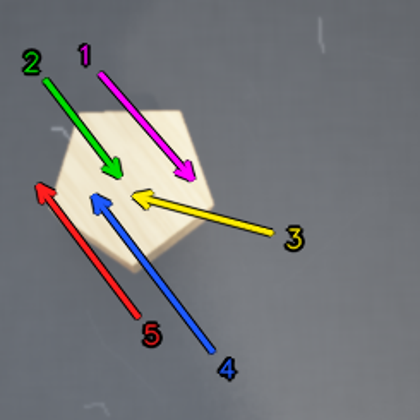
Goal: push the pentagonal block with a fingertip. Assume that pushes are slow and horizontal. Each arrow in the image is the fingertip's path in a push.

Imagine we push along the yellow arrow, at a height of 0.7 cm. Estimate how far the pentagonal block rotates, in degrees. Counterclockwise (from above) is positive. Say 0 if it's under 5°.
0
